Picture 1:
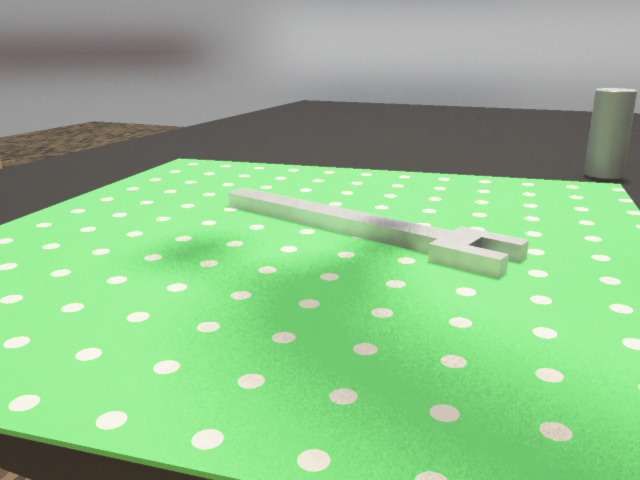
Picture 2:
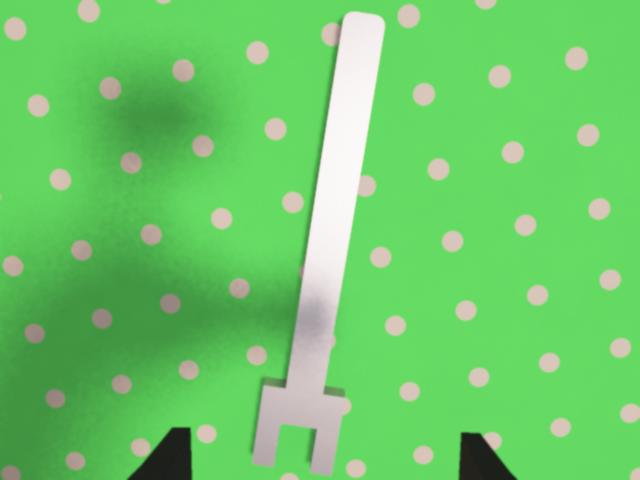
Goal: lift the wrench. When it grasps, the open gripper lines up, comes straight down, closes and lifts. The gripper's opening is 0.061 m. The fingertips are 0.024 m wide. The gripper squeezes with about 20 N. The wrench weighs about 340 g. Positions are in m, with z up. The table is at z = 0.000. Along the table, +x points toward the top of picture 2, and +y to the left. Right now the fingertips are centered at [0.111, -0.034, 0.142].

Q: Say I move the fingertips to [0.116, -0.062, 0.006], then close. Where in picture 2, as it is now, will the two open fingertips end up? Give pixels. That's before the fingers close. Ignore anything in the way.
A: [321, 299] and [453, 301]

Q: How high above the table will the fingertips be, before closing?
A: 0.006 m

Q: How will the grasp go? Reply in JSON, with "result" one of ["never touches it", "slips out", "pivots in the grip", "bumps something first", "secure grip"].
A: {"result": "bumps something first"}

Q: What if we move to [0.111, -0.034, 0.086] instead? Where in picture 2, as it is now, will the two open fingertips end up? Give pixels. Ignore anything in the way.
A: [232, 378] and [420, 381]

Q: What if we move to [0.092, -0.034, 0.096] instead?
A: [228, 448] and [423, 452]

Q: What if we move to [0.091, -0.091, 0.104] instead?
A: [414, 468] and [619, 472]
